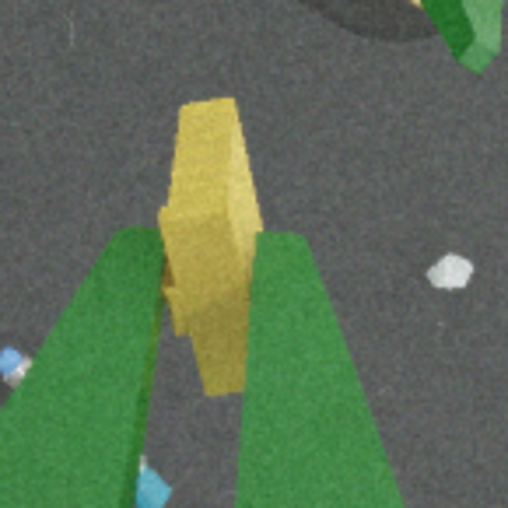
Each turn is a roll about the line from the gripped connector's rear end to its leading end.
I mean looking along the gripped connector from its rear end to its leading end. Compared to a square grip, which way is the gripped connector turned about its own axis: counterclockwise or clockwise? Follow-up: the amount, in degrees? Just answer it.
12° counterclockwise

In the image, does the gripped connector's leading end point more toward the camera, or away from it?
Away
